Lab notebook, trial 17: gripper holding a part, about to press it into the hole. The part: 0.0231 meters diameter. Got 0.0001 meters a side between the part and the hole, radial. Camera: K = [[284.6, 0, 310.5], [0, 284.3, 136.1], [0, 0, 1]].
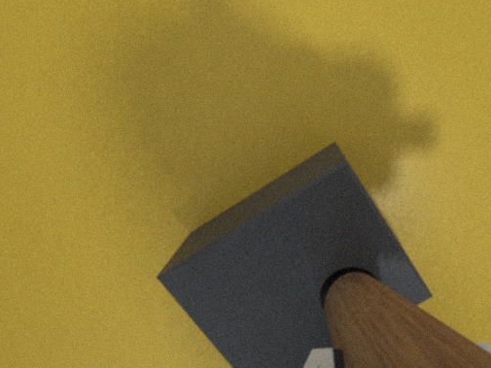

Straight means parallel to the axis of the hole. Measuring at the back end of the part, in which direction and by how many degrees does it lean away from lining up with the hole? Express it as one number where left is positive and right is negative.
-7°

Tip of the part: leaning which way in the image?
Left

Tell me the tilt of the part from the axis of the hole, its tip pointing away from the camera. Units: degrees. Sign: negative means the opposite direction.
27

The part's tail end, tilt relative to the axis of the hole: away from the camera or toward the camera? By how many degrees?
Toward, 27°

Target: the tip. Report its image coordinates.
(357, 308)

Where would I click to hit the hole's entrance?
(351, 295)

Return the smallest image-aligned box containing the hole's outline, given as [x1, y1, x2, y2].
[320, 267, 382, 322]

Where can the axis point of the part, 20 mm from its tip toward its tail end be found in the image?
(371, 327)

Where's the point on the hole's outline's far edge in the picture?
(357, 321)

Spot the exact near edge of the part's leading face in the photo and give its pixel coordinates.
(347, 273)

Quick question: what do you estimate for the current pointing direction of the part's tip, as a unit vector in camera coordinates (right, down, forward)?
[-0.04, 0.31, 0.95]

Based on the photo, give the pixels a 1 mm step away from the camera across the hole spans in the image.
2.4

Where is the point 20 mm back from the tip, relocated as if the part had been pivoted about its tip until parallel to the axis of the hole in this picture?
(371, 364)

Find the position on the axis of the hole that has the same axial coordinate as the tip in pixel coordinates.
(354, 310)

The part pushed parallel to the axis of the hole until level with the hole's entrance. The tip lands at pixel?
(353, 294)
